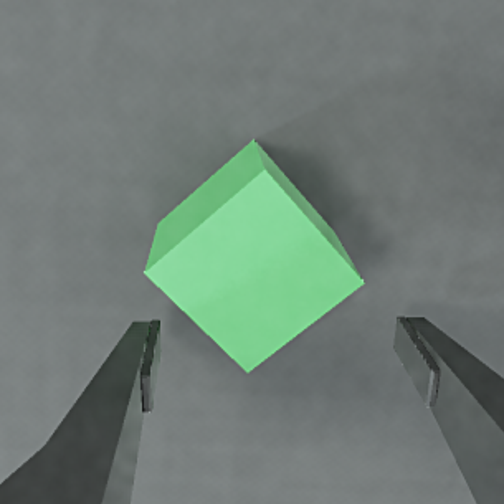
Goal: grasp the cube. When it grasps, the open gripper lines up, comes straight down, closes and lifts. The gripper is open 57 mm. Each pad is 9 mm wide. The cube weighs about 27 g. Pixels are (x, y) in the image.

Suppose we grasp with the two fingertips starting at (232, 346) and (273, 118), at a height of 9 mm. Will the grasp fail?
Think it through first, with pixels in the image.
Way in: clear.
The fingers overlap it by 22 mm from their tips.
Width at the pads: 43 mm
Once gripped, the pads press on it head-on.
Weight: about 27 g
Center of mass: (250, 250), 1 mm horizontally from the middle of where it's gripped
The pads can hold that.
Answer: No.
